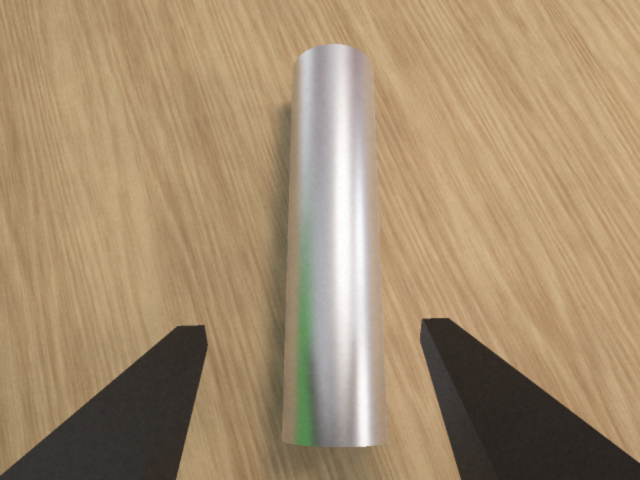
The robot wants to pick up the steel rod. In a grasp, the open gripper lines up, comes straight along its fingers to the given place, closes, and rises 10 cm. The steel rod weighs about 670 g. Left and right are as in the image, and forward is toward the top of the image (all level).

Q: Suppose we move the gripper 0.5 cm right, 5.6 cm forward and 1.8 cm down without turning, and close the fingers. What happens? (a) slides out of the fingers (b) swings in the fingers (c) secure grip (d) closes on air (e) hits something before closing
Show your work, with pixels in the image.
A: Open fingertips: [249, 161] and [412, 158]
Their height above the table: 2.5 cm
Way in: clear.
The fingers overlap it by 1.1 cm from their tips.
They meet a corner or a slope.
That's too steep for friction to hold.
Answer: a

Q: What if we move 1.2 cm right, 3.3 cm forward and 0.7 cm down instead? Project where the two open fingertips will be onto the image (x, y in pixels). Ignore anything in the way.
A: [265, 217] and [451, 212]

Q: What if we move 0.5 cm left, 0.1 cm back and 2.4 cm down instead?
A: [206, 347] and [384, 342]

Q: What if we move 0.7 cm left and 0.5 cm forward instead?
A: [179, 315] and [391, 308]

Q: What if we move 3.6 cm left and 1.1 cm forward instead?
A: [62, 290] and [272, 284]
